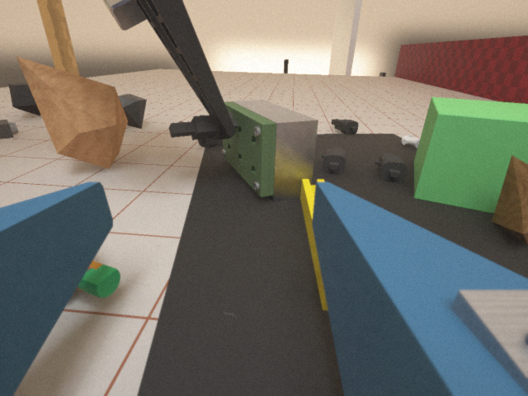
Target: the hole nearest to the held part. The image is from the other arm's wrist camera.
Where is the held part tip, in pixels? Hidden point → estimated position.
(236, 124)

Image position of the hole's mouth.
(239, 130)

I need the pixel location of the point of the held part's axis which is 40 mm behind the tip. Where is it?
(180, 129)

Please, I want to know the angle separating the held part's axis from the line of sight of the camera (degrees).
66°

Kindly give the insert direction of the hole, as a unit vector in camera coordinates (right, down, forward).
[0.92, -0.16, 0.37]

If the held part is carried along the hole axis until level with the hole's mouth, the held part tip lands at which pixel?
(238, 124)

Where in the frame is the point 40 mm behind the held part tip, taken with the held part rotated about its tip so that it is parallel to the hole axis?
(179, 128)

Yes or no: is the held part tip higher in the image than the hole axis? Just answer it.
Yes

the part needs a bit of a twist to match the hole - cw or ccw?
cw

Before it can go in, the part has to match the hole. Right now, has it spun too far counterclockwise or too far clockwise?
counterclockwise

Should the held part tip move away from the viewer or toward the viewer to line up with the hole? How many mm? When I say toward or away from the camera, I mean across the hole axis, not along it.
Hard to tell from this view: probably between 5.0 mm toward and 5.0 mm away. A closer look or another angle would help.
